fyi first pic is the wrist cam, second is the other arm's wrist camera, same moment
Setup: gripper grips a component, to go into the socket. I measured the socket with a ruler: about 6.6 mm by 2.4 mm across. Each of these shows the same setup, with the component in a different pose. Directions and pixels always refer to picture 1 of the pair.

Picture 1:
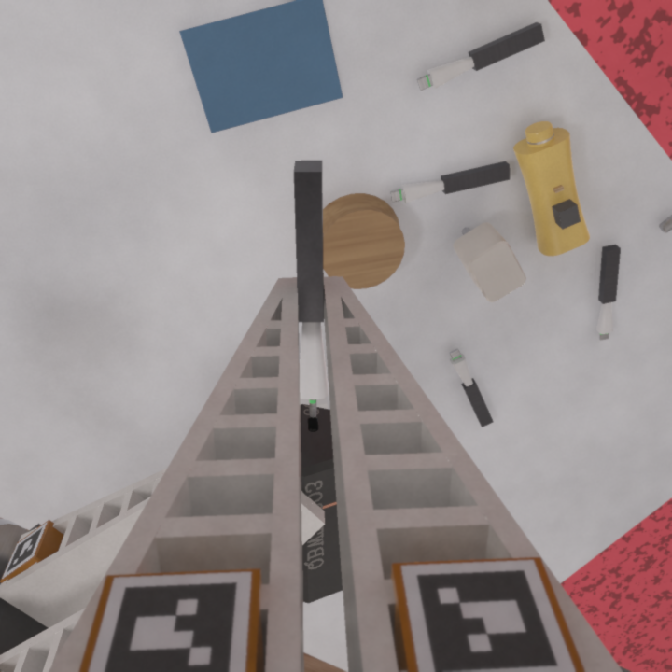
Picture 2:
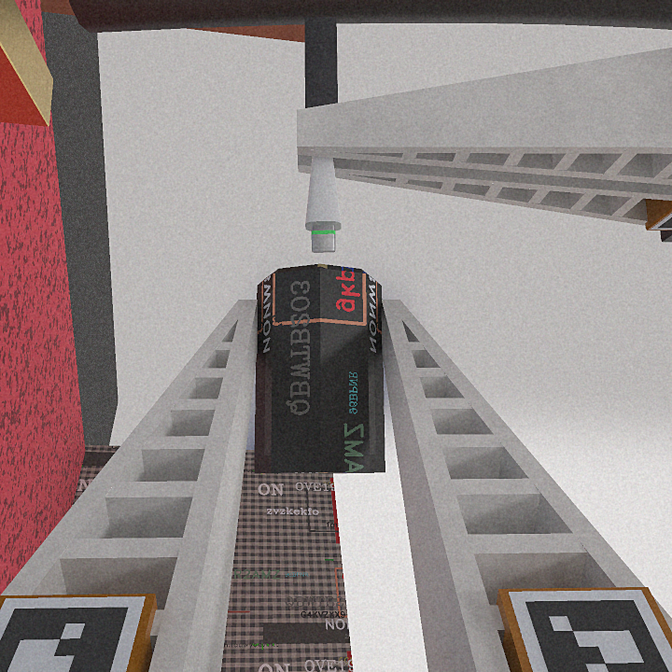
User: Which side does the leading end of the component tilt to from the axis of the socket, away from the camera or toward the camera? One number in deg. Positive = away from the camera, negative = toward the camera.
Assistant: -0.5
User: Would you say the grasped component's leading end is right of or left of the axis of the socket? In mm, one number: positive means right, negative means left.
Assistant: 0.1
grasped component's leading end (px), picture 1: (313, 410)
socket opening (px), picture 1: (313, 423)
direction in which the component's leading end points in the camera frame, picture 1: [0.00, 0.88, 0.48]

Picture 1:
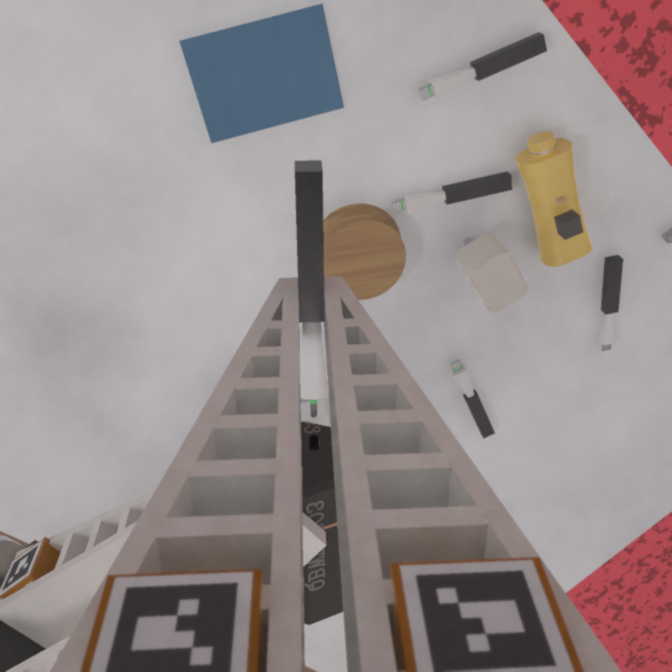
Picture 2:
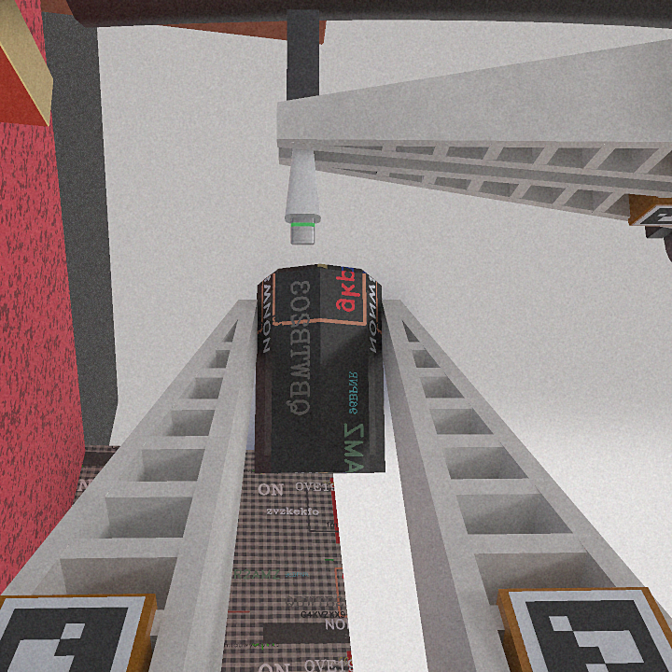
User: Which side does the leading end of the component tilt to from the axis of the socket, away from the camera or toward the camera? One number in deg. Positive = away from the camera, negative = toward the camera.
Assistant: 0.0
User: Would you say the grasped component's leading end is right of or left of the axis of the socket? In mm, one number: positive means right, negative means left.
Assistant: 0.0
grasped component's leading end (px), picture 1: (313, 410)
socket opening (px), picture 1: (314, 442)
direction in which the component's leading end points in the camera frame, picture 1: [0.00, 0.88, 0.48]

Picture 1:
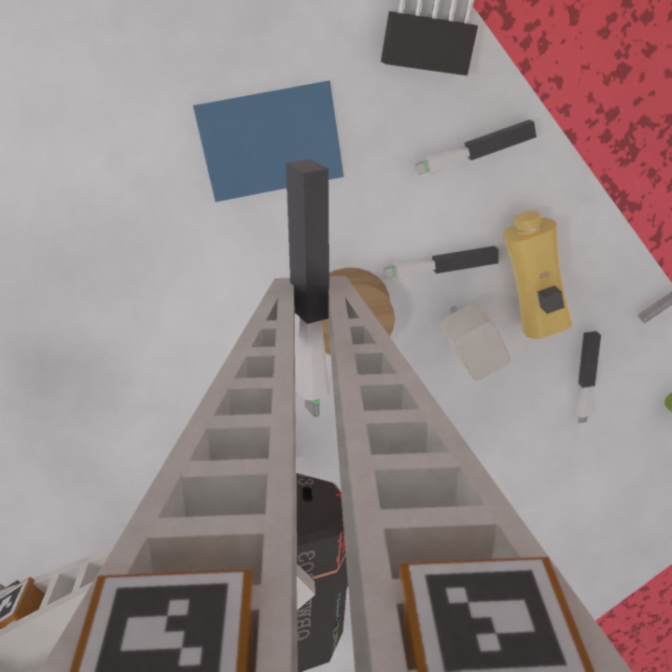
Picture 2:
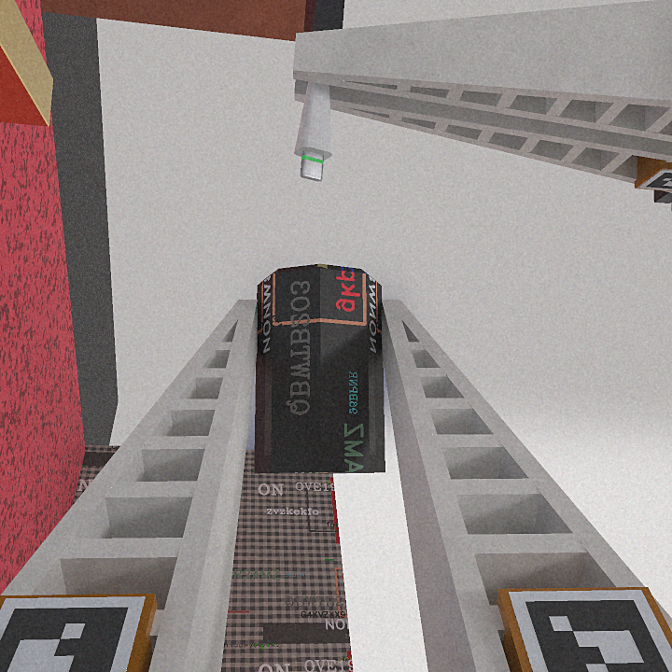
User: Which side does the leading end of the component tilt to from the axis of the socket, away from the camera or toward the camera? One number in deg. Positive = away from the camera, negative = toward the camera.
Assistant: 4.6
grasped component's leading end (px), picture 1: (312, 410)
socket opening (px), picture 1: (307, 493)
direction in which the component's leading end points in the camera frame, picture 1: [0.00, 0.88, 0.48]
